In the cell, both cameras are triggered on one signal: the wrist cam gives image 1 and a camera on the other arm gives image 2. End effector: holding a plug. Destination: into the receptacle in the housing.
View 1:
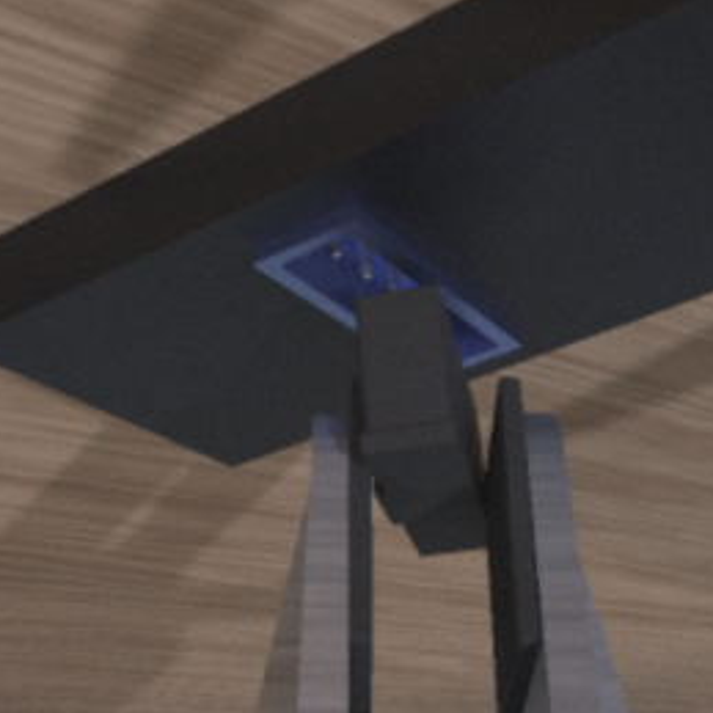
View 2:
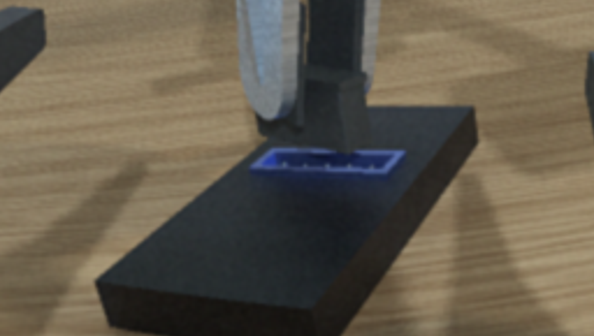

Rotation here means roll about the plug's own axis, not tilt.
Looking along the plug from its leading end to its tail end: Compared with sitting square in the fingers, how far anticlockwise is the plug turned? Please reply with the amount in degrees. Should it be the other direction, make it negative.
-12
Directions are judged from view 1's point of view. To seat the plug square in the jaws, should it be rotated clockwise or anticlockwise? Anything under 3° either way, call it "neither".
Clockwise
